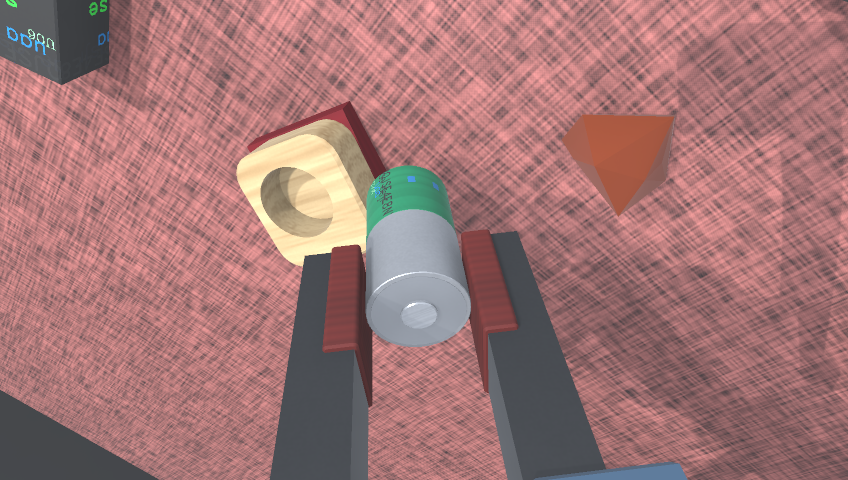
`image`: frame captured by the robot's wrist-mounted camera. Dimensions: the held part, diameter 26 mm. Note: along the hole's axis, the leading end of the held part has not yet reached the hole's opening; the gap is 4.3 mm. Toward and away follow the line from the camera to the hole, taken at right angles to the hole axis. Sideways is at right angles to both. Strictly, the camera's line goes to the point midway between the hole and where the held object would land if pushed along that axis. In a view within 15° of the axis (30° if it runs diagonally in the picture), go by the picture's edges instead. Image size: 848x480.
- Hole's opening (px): (296, 203)

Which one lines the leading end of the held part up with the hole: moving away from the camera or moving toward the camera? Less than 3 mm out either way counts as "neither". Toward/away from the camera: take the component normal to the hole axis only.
Away

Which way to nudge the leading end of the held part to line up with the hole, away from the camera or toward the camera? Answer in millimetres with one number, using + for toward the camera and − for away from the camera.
-32.9

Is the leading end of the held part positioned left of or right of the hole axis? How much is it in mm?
Right, 27.9 mm

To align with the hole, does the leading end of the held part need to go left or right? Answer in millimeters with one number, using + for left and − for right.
27.9
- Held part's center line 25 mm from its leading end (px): (412, 249)
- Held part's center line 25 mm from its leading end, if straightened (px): (382, 240)
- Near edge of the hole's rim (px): (315, 177)
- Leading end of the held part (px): (407, 200)
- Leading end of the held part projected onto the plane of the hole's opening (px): (411, 194)
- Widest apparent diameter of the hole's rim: 81 px
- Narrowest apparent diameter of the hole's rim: 61 px

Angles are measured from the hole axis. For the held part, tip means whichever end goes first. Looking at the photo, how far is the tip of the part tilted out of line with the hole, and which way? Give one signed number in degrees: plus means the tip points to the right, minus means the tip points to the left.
-18.7°
